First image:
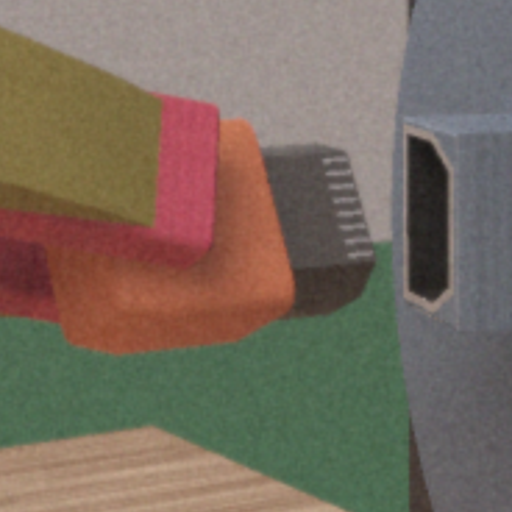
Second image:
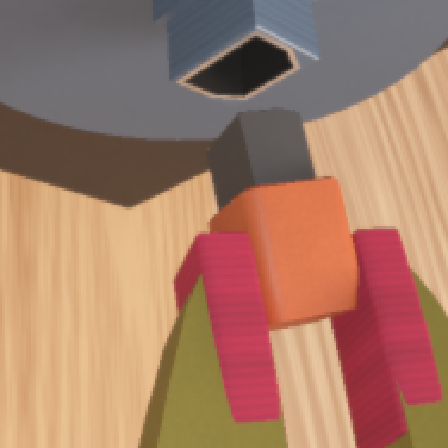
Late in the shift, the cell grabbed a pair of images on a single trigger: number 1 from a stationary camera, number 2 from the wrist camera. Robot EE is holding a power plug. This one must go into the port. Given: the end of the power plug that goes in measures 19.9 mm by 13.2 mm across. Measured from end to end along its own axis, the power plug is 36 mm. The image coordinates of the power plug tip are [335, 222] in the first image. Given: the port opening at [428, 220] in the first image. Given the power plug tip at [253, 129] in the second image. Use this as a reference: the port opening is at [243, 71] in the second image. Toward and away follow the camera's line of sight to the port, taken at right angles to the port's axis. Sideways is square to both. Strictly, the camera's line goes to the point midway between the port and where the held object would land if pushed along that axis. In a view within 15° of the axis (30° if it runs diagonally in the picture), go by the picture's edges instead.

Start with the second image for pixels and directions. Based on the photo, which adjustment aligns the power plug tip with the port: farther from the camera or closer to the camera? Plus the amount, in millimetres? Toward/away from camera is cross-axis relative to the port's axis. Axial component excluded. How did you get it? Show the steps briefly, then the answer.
The second image: tip at [253, 129], port at [243, 71]
The first image: tip at [335, 222], port at [428, 220]
Let g be the gap along the axis, d the offset away from the second image's camera, and s the offset to the right in the second image
s ≈ 0.9 mm
In the second image it looks 10.7 mm out along the axis: 0.85 g + 0.53 d = 10.7
In the first image it looks 11.1 mm out along the axis: 0.93 g - 0.23 d - 0.3 s = 11.1
Solving: g = 12.3 mm, d = 0.4 mm
So: closer, 0.4 mm
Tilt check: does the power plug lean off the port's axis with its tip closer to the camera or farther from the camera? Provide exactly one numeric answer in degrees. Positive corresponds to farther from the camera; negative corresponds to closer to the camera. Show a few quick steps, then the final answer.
If it were straight, the power plug would be seen about 62° from end-on
It's seen about 73° from end-on
Its rear end leans 73 - 62 = 11° farther from the camera, so its tip points closer to the camera
So: -11
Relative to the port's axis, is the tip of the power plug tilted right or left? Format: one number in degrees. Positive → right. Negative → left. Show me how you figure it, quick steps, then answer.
Tip at [253, 129]
30 mm back along its center line: [288, 290]
If it were straight, that would be at [262, 287]
The difference has a component of 26.9 px right
At about 5.71 px/mm, that's 26.9 / 5.71 = 4.7 mm
Its rear end leans asin(4.7 / 30) = 9° that way, so its tip points left
So: -9
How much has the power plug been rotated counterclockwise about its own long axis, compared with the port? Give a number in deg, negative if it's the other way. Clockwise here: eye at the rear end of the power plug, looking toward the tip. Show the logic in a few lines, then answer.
Across its tip, its midline runs from [220, 132] to [285, 125]
Matched to the port, that would run from [229, 126] to [276, 131]
So it's rolled about 27° counterclockwise
So: 27
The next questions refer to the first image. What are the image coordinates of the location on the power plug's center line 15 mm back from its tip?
[230, 231]
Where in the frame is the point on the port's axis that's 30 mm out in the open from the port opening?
[195, 229]
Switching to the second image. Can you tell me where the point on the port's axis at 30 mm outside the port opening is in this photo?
[254, 218]
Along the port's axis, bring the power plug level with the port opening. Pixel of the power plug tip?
[248, 71]
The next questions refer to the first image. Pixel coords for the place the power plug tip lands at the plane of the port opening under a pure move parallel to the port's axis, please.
[430, 218]
